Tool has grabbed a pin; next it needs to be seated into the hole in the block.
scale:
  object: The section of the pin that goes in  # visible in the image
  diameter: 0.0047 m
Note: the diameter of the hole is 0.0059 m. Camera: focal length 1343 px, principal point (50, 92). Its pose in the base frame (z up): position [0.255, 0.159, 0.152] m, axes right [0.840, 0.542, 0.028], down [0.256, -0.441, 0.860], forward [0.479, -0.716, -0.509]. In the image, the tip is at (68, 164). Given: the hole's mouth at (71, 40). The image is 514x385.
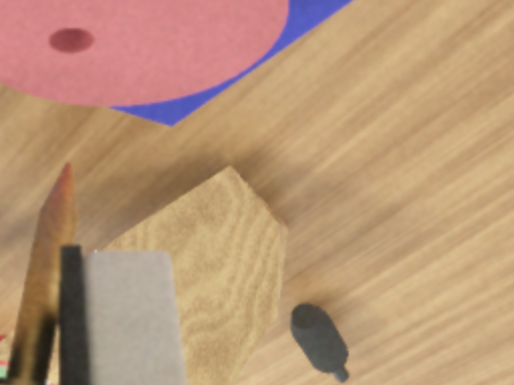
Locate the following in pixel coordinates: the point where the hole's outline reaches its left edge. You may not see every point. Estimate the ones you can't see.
(48, 41)
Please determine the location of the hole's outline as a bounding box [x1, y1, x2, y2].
[48, 28, 94, 52]
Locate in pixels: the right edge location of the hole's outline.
(94, 39)
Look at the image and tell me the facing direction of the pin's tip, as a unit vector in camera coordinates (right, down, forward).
[0.18, -0.85, 0.49]
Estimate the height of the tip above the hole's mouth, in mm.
17.0
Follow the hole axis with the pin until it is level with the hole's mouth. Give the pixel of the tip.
(64, 45)
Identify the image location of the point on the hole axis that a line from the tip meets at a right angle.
(76, 159)
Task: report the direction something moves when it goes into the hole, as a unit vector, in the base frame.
[0.00, 0.00, -1.00]
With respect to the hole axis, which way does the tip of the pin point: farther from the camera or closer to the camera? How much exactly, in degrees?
0.1° closer
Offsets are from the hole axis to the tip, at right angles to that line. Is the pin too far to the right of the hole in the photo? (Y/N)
N
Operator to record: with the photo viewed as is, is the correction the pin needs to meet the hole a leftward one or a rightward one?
Rightward
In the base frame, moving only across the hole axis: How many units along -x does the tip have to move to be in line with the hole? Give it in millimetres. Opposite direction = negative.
-0.2
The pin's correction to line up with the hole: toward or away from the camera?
Toward
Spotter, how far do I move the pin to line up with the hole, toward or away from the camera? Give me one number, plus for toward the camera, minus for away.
+1.1 mm
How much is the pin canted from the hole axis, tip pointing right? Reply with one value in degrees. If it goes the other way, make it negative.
12.0
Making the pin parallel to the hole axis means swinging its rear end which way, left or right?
Right
